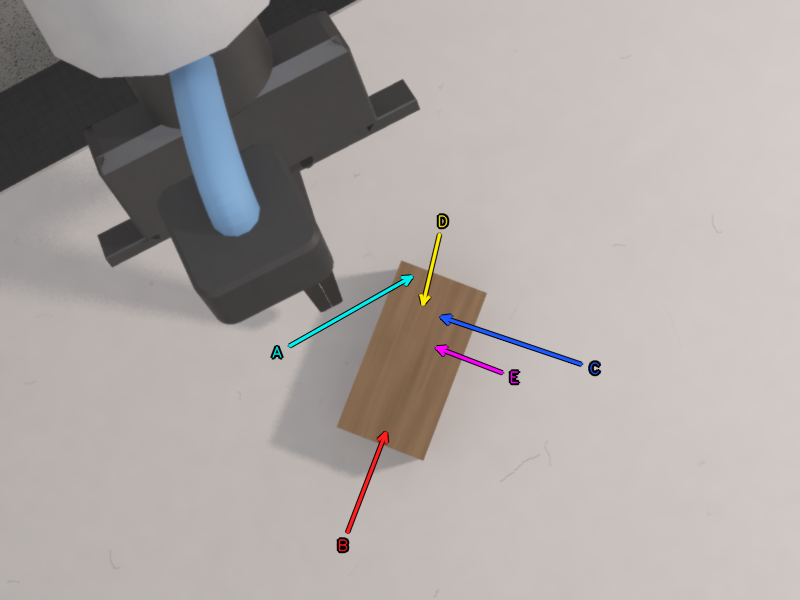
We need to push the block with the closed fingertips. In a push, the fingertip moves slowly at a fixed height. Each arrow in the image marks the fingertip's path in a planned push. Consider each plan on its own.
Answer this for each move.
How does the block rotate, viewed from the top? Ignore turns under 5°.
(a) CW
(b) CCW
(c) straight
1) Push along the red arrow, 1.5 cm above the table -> c
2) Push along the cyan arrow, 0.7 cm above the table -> a
